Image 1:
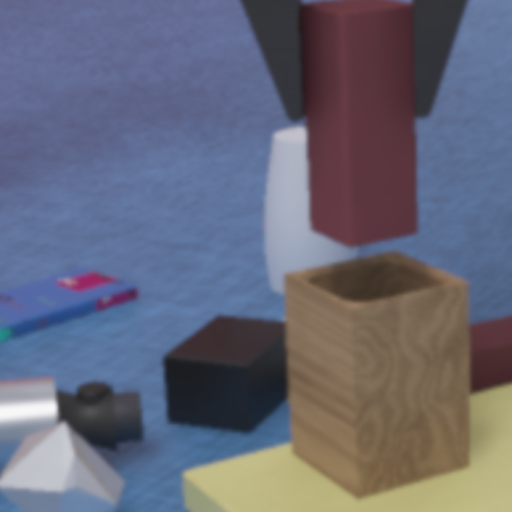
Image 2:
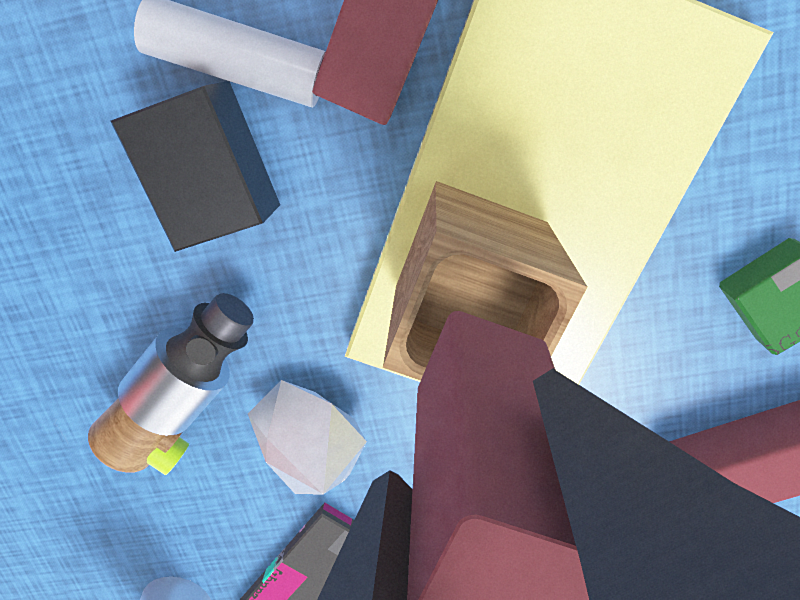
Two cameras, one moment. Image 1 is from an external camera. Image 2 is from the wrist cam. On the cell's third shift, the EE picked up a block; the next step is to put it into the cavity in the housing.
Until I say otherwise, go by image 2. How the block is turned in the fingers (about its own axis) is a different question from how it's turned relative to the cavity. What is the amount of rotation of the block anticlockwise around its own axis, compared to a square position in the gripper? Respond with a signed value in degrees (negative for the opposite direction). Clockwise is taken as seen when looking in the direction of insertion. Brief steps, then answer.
Across its leading end, its midline runs from [432, 351] to [528, 384]
Square in the fingers, that would run from [449, 331] to [510, 403]
So it's rolled about 32° anticlockwise
Answer: 32
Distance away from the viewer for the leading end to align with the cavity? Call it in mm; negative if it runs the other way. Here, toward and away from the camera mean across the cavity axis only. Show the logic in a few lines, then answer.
Image 2: leading end at [480, 368], cavity at [481, 328]
Image 1: leading end at [363, 231], cavity at [374, 277]
Let g be the gap along the axis, d the offset away from image 2's camera, and s the offset to the right in image 2
s ≈ -1.1 mm
In image 2 it looks 6.9 mm out along the axis: 0.43 g + 0.9 d + 0.01 s = 6.9
In image 1 it looks 10.1 mm out along the axis: 0.95 g - 0.27 d - 0.15 s = 10.1
Solving: g = 11.1 mm, d = 2.4 mm
Answer: -2.4
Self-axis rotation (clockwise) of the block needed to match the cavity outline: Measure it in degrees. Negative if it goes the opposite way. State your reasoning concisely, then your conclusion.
Across its leading end, its midline runs from [432, 351] to [528, 384]
Matched to the cavity, that would run from [432, 351] to [528, 384]
So it's rolled about 0°
Answer: 0
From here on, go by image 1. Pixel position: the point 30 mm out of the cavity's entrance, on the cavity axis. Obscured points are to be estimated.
[370, 144]
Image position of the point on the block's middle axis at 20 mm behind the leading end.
[360, 141]
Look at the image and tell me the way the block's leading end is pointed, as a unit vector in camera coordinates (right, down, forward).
[0.04, 0.94, 0.34]
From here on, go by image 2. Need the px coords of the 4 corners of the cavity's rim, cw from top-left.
[444, 248], [569, 293], [515, 401], [398, 361]
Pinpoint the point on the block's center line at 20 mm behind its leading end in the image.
[490, 435]
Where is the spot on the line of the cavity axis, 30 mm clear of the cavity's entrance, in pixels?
[495, 416]
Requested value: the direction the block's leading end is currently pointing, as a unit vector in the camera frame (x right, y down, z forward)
[0.05, -0.39, 0.92]
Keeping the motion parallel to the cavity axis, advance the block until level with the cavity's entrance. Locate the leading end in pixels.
[477, 340]
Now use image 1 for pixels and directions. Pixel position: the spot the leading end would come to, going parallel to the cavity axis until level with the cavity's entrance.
[365, 280]
